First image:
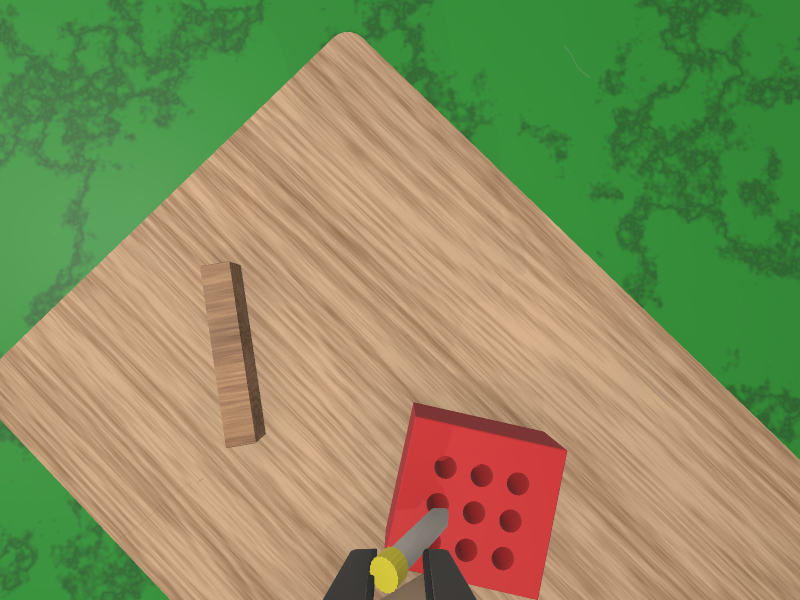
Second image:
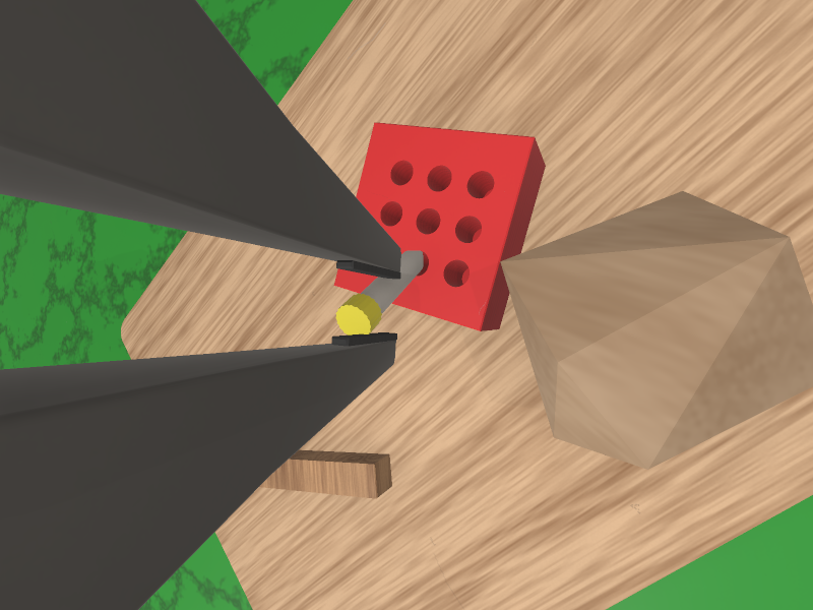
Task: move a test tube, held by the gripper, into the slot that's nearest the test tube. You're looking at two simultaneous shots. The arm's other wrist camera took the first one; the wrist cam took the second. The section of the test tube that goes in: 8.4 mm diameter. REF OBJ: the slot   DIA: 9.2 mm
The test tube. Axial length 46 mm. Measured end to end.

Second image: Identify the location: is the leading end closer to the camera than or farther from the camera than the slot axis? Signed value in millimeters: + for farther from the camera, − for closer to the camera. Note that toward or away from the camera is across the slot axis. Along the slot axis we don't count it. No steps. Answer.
-0.8
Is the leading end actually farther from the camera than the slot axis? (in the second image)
No
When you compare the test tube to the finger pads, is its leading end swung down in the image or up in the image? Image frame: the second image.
Up
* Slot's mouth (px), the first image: (437, 504)
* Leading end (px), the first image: (446, 511)
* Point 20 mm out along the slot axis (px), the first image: (442, 530)
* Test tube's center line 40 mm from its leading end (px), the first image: (394, 563)
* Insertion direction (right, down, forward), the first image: [0.00, 0.05, 1.00]
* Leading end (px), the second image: (420, 253)
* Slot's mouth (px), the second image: (417, 263)
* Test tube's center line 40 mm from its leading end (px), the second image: (365, 310)
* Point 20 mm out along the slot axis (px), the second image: (390, 255)
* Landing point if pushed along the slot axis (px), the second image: (422, 254)
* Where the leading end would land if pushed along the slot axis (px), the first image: (445, 508)
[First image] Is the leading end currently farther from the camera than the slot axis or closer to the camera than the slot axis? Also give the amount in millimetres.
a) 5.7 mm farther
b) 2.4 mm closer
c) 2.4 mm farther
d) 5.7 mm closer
c
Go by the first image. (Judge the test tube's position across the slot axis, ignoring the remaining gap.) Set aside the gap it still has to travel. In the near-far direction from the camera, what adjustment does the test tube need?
Move it nearer the camera.
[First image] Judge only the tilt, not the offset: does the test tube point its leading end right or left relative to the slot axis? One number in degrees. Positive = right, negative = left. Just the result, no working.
29.9
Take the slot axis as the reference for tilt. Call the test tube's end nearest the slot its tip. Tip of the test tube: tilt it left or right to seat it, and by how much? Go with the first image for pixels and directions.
Left by 29.9°
